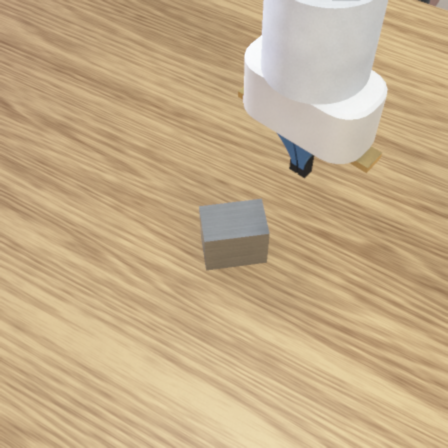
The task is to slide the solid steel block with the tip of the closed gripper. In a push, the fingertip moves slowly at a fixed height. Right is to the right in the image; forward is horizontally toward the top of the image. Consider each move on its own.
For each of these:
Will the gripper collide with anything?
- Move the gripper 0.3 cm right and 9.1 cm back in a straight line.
No.
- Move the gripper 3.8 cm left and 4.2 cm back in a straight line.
Yes.
